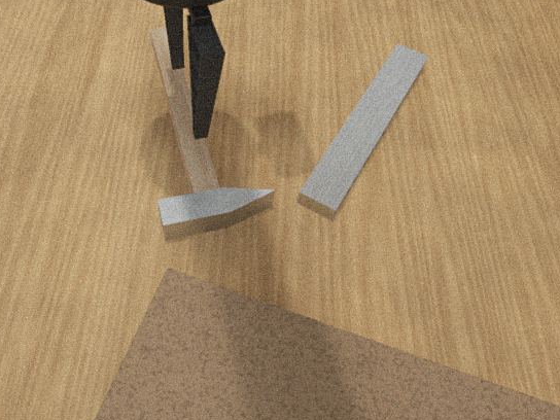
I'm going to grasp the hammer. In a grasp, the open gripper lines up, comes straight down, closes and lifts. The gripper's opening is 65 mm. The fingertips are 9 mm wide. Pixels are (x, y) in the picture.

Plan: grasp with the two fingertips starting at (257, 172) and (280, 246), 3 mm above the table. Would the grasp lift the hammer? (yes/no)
yes
